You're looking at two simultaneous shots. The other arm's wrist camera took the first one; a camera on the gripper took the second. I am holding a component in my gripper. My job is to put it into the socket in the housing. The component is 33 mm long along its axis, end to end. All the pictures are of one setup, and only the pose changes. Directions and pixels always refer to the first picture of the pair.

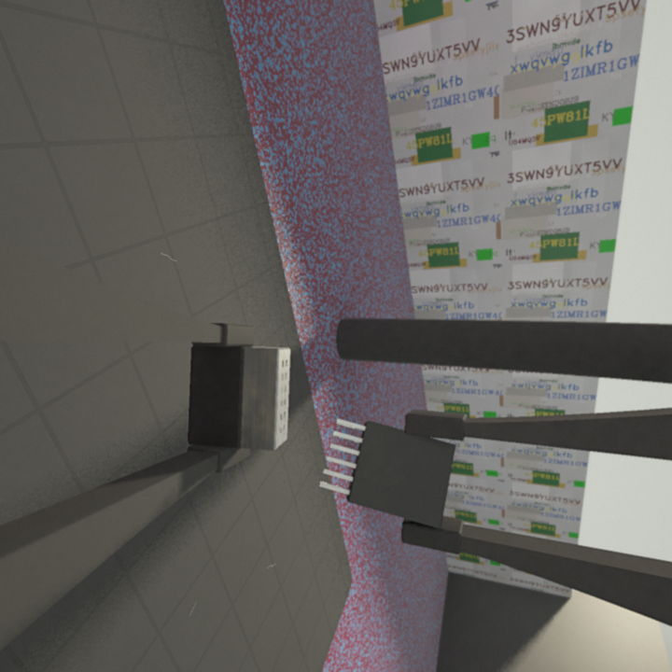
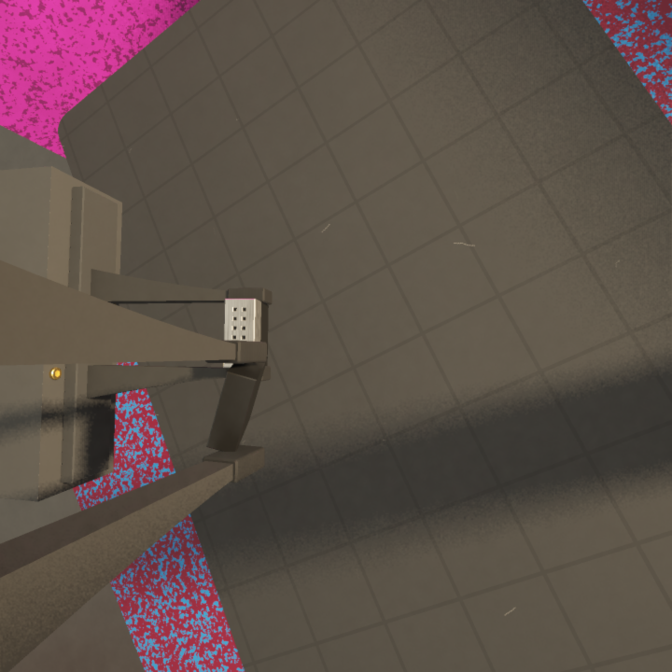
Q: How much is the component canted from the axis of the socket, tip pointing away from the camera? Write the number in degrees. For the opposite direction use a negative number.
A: -9

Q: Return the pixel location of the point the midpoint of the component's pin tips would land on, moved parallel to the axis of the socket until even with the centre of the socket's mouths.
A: (288, 449)

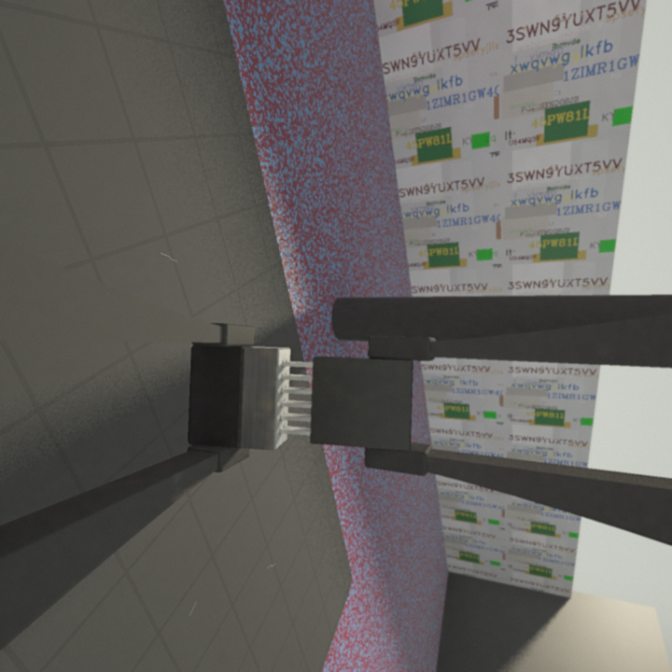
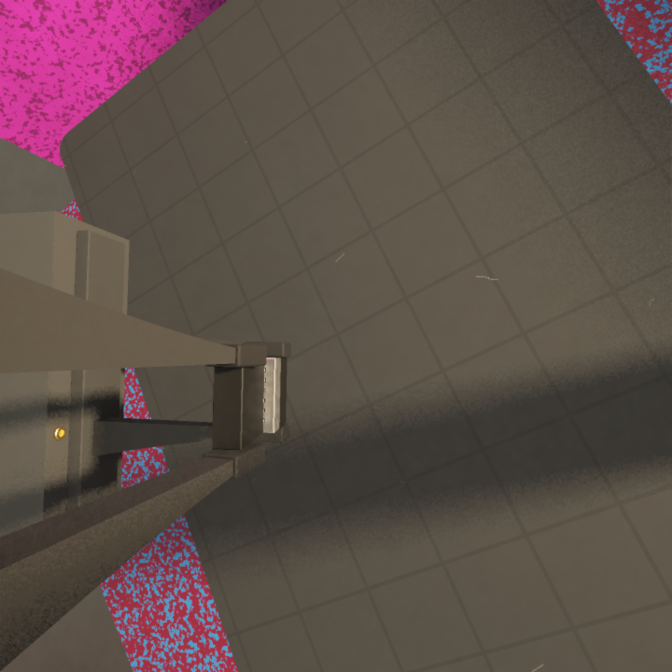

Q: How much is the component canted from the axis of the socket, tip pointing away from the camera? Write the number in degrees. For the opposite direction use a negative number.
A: 0

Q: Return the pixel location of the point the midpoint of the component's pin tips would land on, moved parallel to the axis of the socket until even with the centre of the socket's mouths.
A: (283, 396)

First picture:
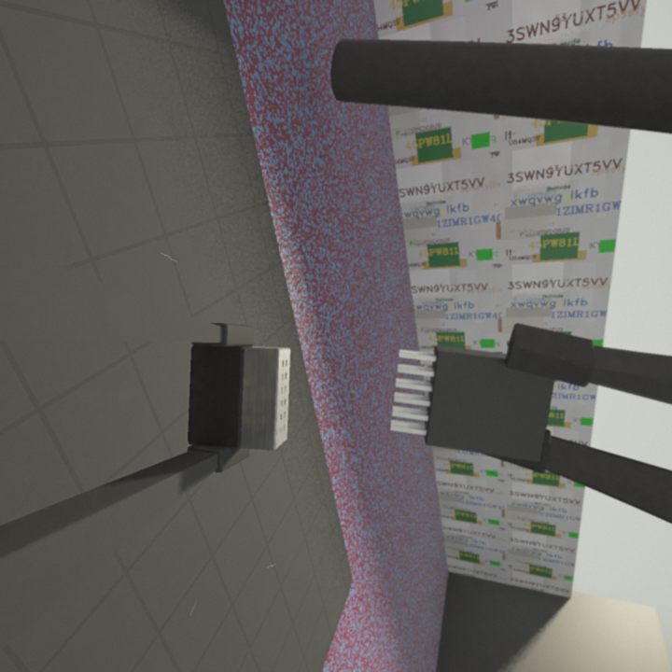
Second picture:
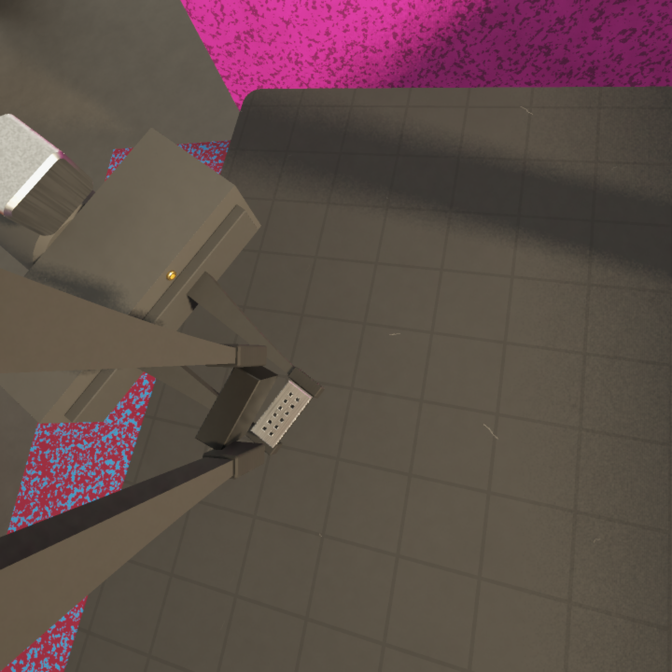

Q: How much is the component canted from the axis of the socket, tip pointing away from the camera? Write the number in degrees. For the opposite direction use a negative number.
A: -1

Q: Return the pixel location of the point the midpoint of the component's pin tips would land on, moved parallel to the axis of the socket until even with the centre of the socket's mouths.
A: (275, 383)

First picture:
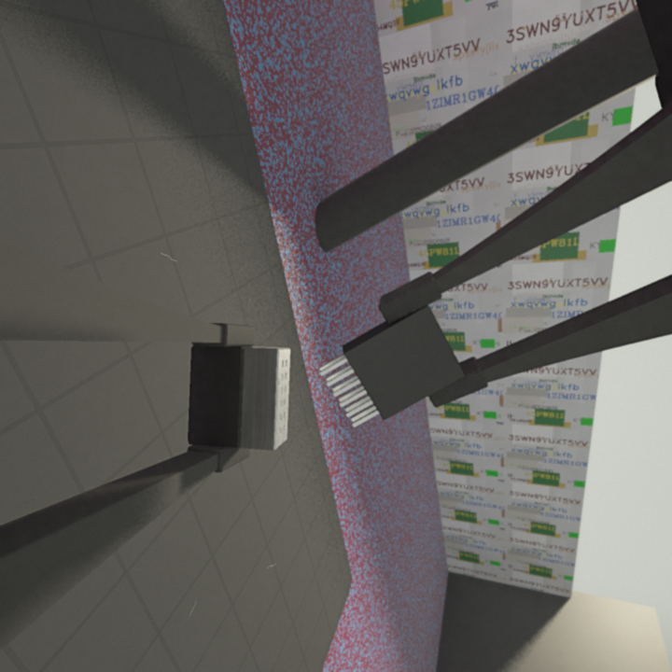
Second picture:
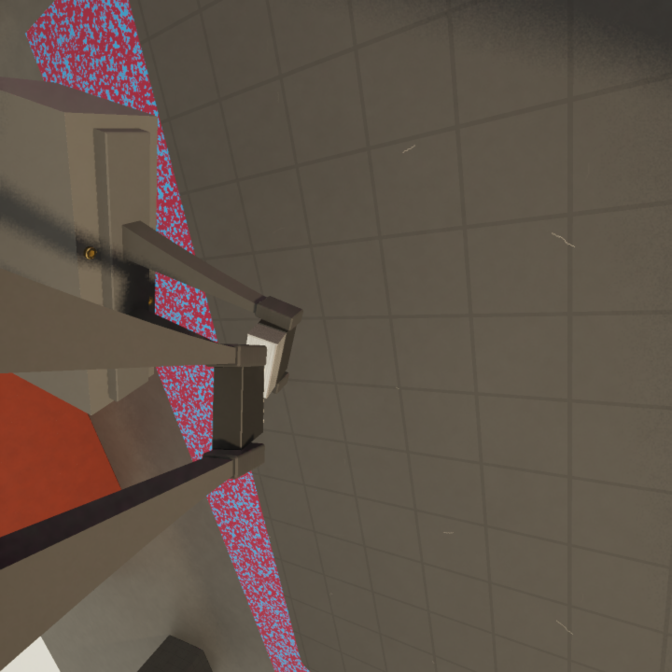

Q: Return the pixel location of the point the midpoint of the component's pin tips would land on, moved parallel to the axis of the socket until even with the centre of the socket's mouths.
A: (289, 394)

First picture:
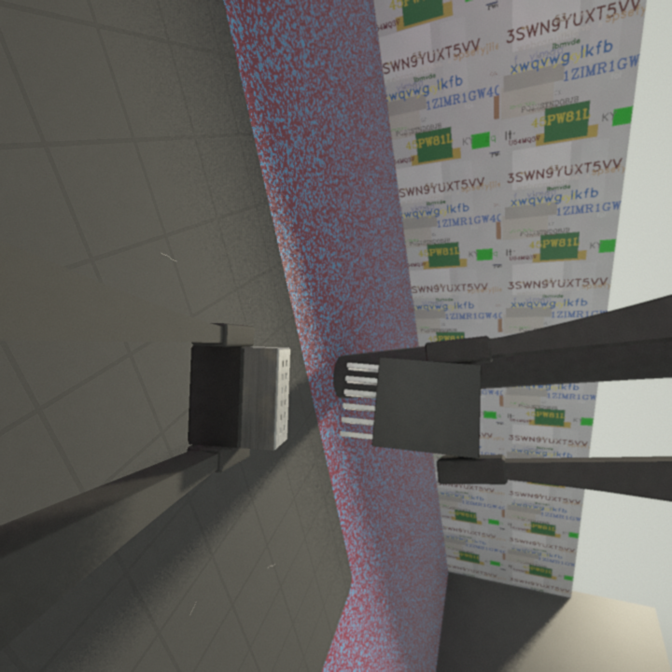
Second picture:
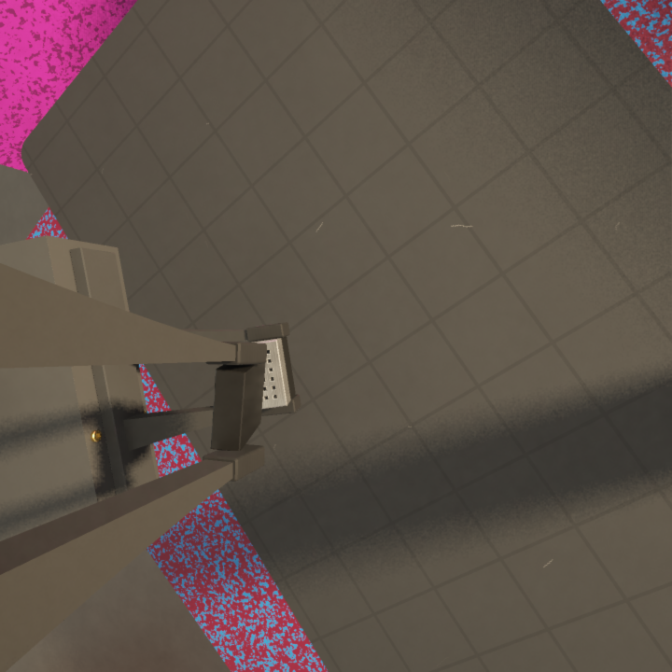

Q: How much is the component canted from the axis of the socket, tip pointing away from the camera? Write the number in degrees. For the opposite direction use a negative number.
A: 0

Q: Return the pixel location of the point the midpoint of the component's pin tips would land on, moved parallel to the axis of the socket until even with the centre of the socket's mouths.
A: (283, 396)

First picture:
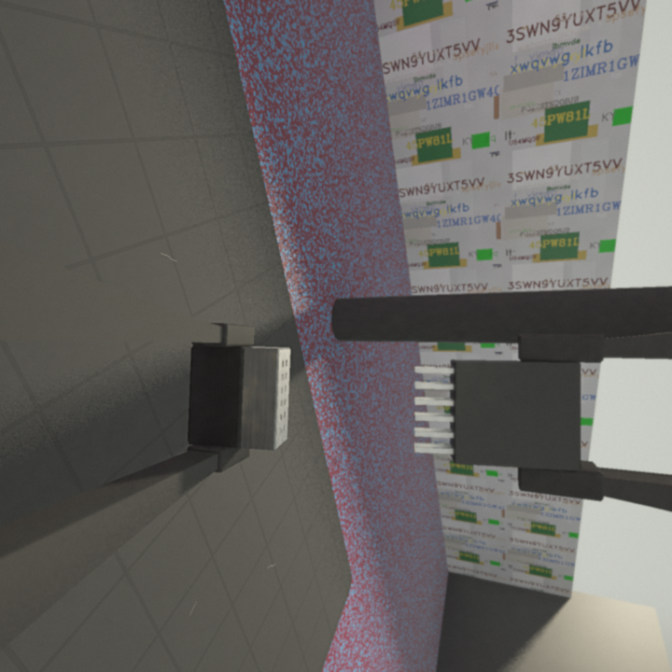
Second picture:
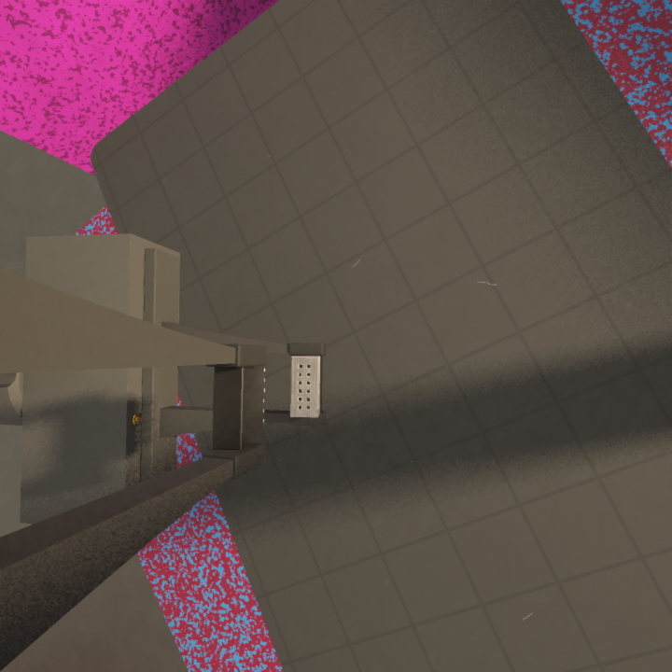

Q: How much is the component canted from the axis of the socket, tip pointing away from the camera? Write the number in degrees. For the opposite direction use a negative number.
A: +1

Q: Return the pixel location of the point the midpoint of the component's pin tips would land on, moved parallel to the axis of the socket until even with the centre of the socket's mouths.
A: (270, 400)
